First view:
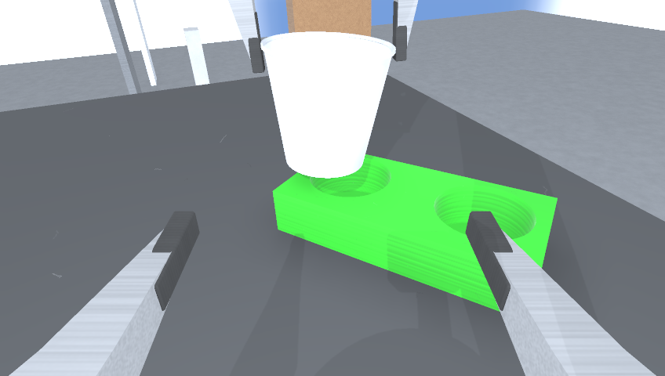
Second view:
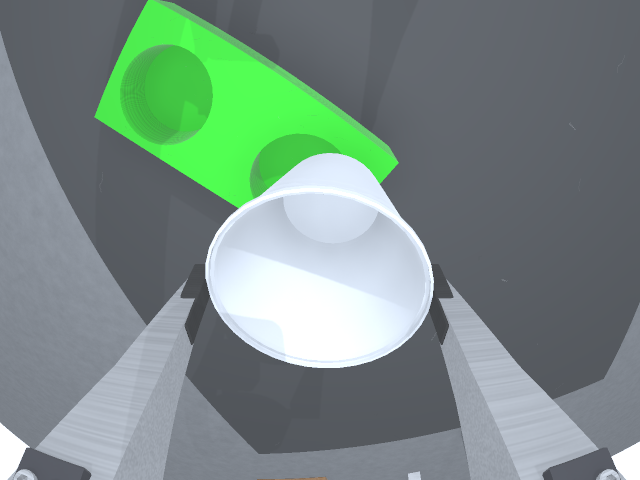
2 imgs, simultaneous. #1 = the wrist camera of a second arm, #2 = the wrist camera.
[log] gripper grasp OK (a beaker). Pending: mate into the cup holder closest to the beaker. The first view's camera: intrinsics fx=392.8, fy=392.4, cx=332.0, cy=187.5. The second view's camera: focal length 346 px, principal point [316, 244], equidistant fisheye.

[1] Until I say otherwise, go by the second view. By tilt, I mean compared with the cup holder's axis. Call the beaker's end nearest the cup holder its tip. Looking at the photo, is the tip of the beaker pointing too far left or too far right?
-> It's pointing too far right.
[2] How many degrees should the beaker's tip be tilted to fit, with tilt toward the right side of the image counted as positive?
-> -4°
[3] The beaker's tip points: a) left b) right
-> b
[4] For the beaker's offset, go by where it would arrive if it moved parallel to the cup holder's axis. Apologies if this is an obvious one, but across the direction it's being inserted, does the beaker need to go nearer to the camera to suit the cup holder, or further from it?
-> nearer
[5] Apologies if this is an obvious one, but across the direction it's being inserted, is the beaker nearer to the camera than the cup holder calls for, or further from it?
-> further
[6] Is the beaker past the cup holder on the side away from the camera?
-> Yes
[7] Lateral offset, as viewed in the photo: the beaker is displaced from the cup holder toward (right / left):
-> Right
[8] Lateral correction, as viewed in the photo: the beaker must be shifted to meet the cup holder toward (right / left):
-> Left
